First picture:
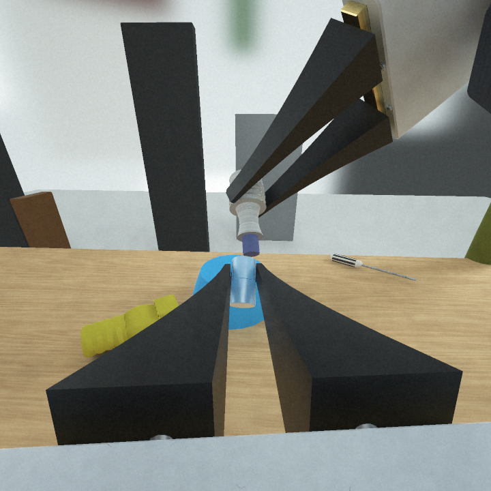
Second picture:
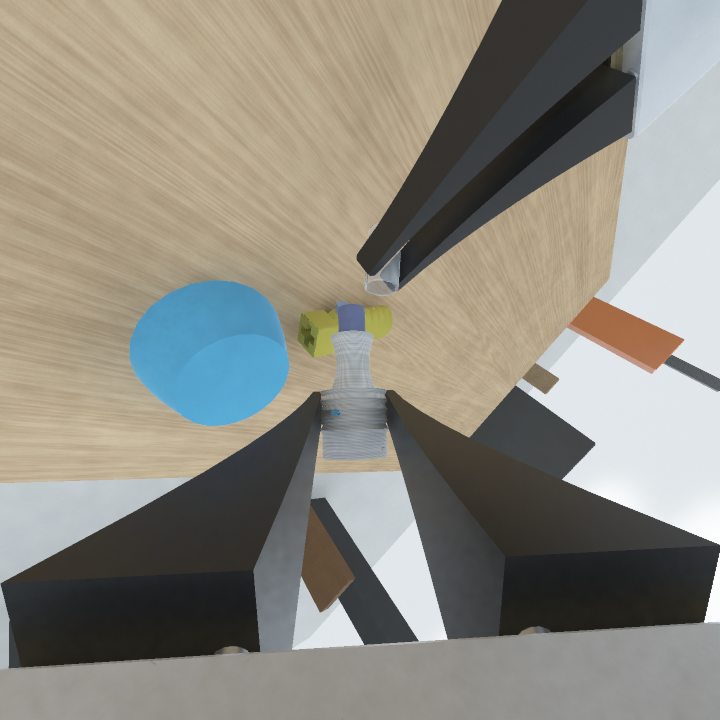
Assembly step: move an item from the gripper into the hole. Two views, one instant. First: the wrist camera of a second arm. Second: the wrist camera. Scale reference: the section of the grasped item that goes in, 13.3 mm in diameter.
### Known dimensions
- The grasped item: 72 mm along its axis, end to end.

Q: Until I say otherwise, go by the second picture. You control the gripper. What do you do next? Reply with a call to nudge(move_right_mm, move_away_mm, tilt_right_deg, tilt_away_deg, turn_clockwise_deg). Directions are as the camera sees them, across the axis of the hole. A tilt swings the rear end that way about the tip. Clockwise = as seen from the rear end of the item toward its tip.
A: nudge(13.8, -3.8, -7, -3, 0)
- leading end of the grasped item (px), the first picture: [251, 254]
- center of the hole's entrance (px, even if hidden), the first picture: [244, 260]
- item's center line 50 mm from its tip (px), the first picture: [247, 200]
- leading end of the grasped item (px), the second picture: [351, 308]
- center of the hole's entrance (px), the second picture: [380, 287]
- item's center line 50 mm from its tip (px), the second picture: [353, 409]
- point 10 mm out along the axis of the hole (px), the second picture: [379, 306]
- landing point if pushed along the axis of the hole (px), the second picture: [353, 288]
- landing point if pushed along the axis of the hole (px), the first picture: [250, 267]

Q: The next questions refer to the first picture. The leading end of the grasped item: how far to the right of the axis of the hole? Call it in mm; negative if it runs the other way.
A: 5.0

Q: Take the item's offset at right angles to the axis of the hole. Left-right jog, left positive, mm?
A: 5.0 mm
